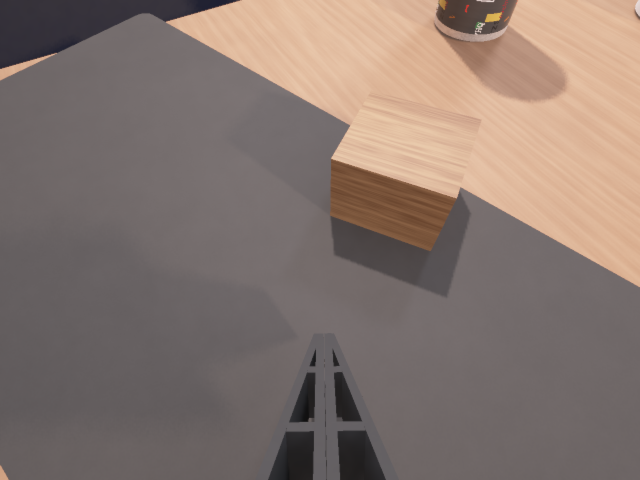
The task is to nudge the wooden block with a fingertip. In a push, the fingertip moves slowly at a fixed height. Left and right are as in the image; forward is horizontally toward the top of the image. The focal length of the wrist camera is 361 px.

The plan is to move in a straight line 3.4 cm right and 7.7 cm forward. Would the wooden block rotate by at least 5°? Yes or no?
No
